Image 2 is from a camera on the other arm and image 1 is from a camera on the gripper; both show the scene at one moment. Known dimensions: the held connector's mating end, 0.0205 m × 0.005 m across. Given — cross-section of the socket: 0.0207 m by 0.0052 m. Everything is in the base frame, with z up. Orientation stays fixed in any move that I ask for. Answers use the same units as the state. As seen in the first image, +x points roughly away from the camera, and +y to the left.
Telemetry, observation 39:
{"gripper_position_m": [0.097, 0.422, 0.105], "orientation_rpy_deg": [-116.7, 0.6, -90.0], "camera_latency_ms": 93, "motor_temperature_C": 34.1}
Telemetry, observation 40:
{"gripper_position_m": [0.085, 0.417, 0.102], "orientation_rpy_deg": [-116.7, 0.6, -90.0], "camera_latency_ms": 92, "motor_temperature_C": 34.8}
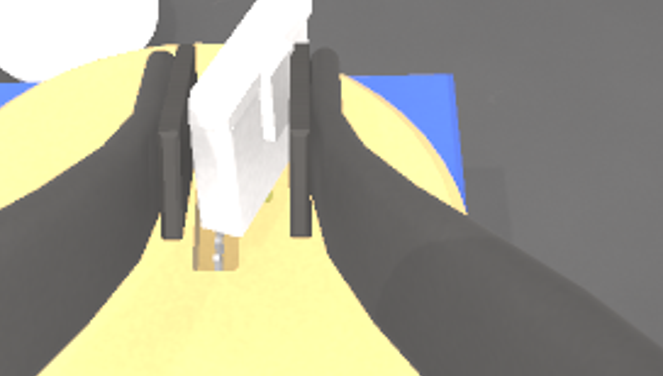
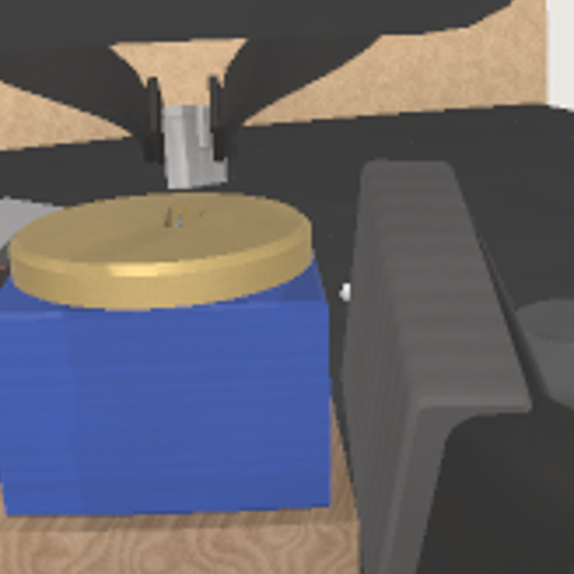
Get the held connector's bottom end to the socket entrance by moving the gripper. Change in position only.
[0.002, 0.005, -0.007]
